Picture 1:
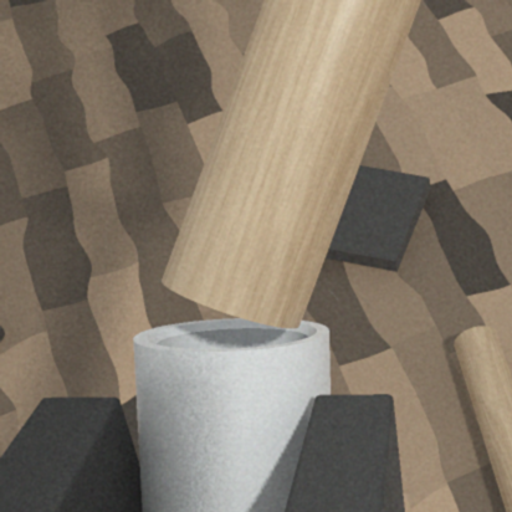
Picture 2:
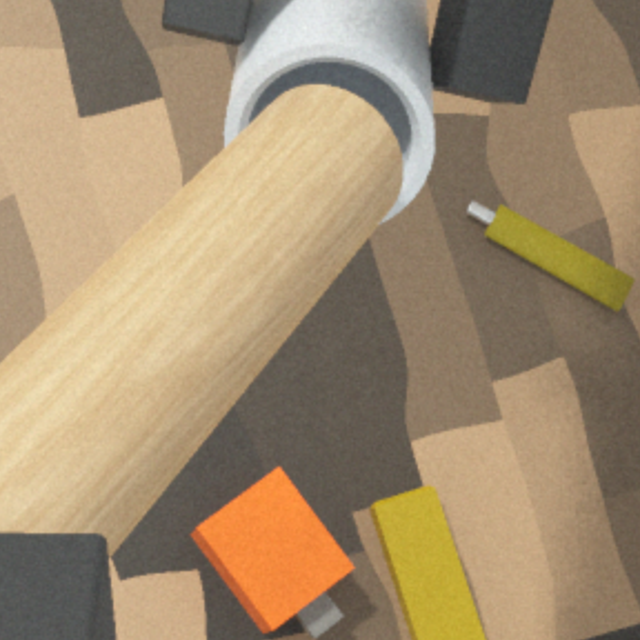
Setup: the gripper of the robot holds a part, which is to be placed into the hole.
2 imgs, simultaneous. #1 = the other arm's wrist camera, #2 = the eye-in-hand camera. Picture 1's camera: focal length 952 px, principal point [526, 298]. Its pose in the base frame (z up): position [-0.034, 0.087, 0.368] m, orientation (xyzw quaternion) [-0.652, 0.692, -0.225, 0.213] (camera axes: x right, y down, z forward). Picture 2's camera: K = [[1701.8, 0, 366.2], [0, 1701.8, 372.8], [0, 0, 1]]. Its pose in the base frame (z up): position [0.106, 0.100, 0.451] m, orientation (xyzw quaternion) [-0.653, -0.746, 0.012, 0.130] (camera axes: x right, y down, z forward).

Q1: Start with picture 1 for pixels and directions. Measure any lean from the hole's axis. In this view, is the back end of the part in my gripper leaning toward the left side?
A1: No
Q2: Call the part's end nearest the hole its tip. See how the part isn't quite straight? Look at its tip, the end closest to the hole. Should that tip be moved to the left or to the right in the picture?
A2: Right
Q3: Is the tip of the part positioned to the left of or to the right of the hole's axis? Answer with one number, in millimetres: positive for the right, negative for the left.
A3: -0.1
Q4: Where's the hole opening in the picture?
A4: [233, 333]
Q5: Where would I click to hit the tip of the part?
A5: [232, 303]
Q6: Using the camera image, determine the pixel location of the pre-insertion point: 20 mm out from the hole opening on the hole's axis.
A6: [228, 181]
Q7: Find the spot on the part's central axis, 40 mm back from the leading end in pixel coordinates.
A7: [338, 16]
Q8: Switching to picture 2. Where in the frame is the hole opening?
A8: [329, 142]
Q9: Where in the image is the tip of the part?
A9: [329, 158]
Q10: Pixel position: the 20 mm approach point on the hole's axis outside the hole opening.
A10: [324, 225]
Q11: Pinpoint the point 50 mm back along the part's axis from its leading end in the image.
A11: [120, 386]
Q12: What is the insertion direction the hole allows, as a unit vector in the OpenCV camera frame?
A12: [0.01, -0.56, 0.83]
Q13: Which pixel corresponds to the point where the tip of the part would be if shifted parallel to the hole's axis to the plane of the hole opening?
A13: [330, 143]
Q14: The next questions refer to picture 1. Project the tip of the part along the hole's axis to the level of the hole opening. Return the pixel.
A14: [233, 333]
